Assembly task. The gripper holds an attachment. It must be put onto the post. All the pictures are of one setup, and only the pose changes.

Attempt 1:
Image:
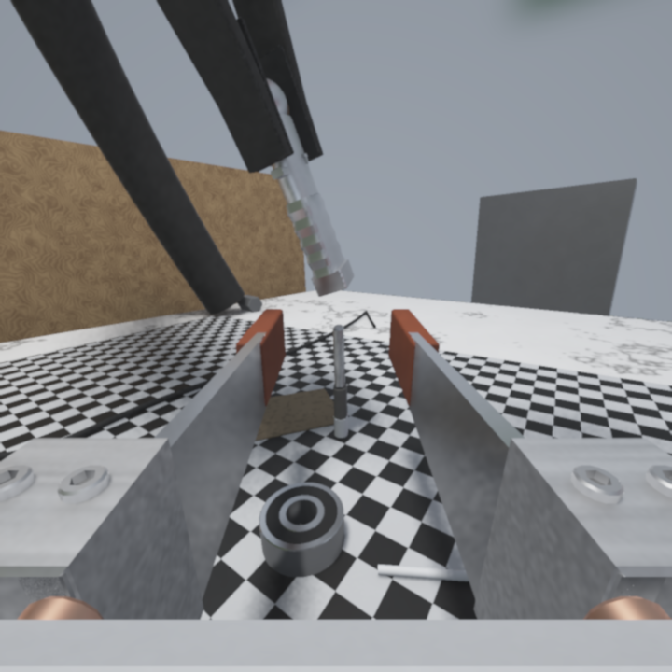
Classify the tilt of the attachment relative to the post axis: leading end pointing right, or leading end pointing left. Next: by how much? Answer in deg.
19 degrees right

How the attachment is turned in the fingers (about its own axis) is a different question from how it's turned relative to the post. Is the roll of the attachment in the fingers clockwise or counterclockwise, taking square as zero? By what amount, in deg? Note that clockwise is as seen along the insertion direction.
4 degrees counterclockwise

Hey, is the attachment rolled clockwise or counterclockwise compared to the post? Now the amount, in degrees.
9 degrees clockwise

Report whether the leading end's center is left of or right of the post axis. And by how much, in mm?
0 mm
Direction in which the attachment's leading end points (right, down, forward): [0.35, 0.86, 0.36]

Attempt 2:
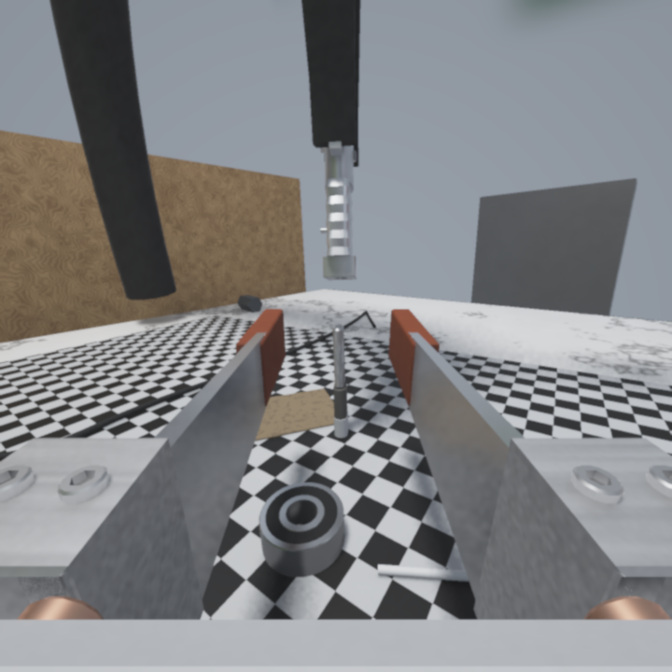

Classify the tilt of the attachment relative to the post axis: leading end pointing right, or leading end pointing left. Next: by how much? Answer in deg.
1 degree left

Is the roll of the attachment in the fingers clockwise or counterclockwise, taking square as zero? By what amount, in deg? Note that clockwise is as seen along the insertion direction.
0 degrees

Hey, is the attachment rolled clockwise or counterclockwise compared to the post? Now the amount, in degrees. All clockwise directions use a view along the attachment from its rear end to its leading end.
0 degrees

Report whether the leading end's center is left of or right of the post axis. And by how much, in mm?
2 mm right
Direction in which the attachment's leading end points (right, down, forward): [0.02, 0.99, 0.10]

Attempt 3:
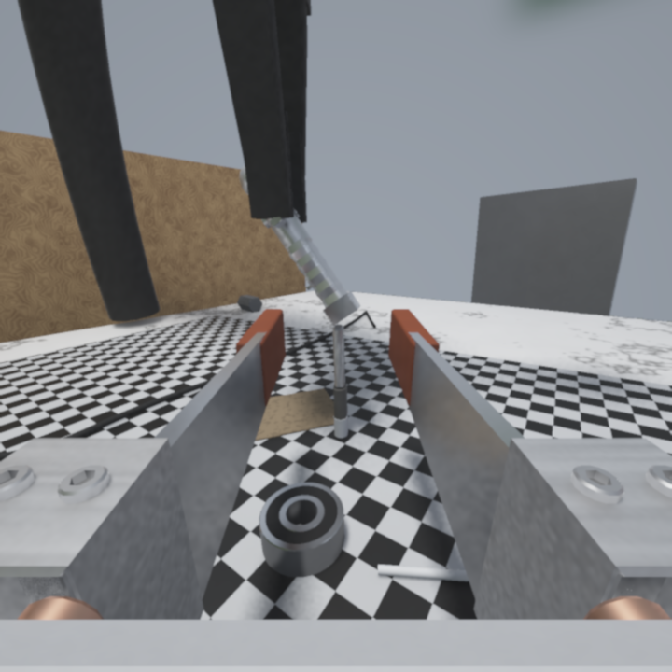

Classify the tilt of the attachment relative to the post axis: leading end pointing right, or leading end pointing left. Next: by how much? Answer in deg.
33 degrees right

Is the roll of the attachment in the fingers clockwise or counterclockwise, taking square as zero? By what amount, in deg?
2 degrees counterclockwise

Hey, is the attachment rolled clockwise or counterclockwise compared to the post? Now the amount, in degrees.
0 degrees

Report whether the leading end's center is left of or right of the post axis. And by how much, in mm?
5 mm right
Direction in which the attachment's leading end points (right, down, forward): [0.57, 0.82, 0.07]

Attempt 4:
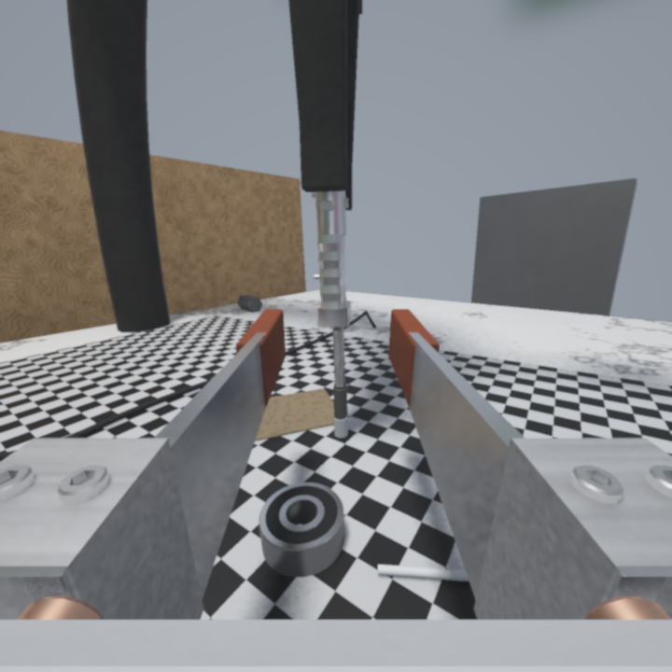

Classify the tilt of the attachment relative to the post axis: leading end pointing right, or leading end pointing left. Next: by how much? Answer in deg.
0 degrees

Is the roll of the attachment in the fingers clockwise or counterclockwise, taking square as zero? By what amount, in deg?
0 degrees

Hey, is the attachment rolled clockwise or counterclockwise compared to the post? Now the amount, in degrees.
1 degree clockwise

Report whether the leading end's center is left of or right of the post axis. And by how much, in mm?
2 mm left
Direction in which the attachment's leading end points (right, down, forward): [0.03, 0.96, 0.27]

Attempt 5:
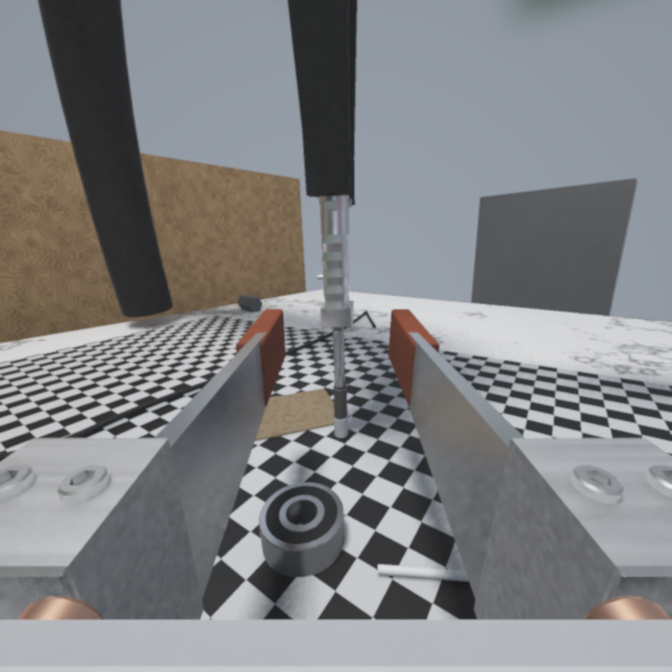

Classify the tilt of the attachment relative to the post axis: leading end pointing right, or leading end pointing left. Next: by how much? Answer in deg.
0 degrees

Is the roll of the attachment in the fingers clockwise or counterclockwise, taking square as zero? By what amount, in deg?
0 degrees

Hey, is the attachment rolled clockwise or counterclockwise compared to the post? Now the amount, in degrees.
0 degrees

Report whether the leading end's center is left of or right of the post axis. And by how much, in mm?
0 mm
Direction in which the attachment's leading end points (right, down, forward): [0.03, 0.96, 0.27]
